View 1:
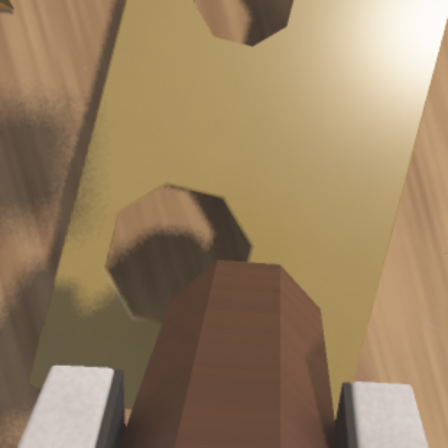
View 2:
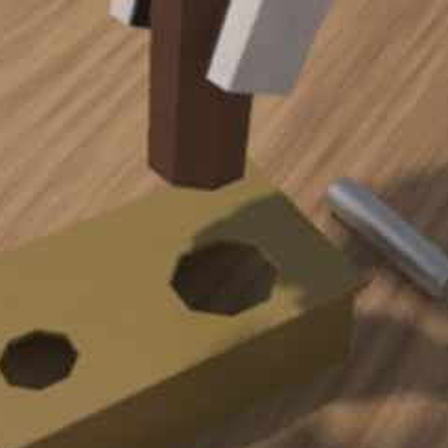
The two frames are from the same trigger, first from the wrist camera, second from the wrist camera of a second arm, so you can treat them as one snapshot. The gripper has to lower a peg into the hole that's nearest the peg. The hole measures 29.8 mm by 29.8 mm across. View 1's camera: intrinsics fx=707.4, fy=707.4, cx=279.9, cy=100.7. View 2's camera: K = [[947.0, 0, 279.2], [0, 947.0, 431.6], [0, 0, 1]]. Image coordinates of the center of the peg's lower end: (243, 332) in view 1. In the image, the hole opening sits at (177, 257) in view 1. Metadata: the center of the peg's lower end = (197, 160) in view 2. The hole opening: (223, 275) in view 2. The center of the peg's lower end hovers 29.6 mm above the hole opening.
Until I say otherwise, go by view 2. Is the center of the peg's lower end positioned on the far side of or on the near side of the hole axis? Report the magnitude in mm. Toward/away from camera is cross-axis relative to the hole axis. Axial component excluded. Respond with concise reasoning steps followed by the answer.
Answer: View 2: tip at (197, 160), hole at (223, 275)
View 1: tip at (243, 332), hole at (177, 257)
Let g be the gap along the axis, d the offset away from view 2's camera, and s the offset to the right in view 2
s ≈ -5.3 mm
In view 2 it looks 31.6 mm out along the axis: 0.71 g + 0.7 d + 0.01 s = 31.6
In view 1 it looks 16.0 mm across the axis (right is positive): 0.95 d - 0.33 s = 16.0
Solving: g = 29.8 mm, d = 15.0 mm
Final answer: 15.0 mm to the far side
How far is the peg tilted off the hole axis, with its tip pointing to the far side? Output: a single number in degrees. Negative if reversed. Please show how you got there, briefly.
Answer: If it were straight, the peg would be seen about 52° from end-on
It's seen about 56° from end-on
Its rear end leans 56 - 52 = 4° to the far side, so its tip points to the near side
Final answer: -4
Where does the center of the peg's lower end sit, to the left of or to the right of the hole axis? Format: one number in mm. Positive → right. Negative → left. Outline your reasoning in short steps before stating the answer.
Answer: Tip at (197, 160), hole at (223, 275)
Gap along the axis ≈ 29.6 mm
Pushed straight in, it lands at (203, 241)
Its miss has a component of 18.0 px left
Scale that way ≈ 3.38 px/mm
Offset = 18.0 / 3.38 = 5.3 mm
Final answer: -5.3
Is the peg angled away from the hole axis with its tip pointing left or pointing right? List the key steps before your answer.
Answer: Tip at (197, 160)
30 mm back along its center line: (204, 58)
If it were straight, that would be at (189, 62)
The difference has a component of 15.0 px right
At about 4.0 px/mm, that's 15.0 / 4.0 = 3.8 mm
Its rear end leans asin(3.8 / 30) = 7° that way, so its tip points left
Final answer: Left
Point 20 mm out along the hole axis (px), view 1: (166, 283)
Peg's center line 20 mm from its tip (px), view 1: (237, 397)
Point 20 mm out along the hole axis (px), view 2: (221, 223)
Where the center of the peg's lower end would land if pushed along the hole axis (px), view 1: (245, 285)
